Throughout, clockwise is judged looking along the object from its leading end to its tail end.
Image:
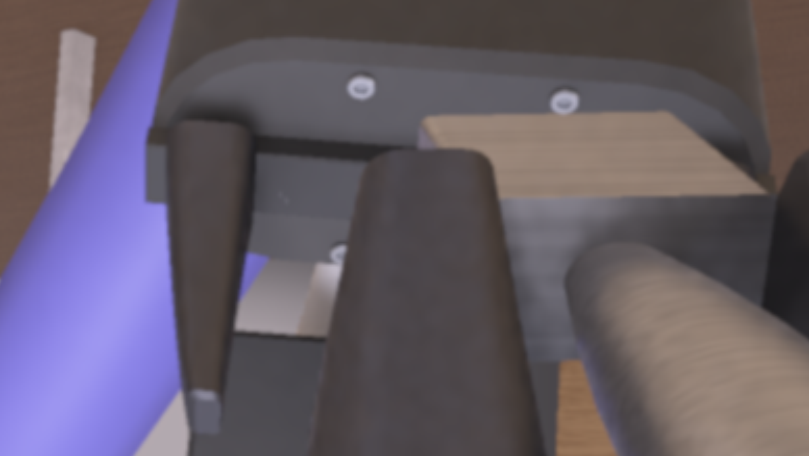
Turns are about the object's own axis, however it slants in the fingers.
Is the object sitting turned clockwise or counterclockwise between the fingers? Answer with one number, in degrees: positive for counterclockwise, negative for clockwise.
0
